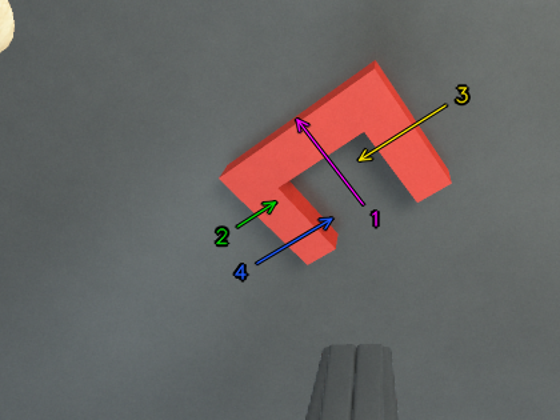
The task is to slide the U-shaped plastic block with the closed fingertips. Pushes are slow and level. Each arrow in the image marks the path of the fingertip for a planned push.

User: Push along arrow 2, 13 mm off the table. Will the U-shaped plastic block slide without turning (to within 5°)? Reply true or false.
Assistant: true
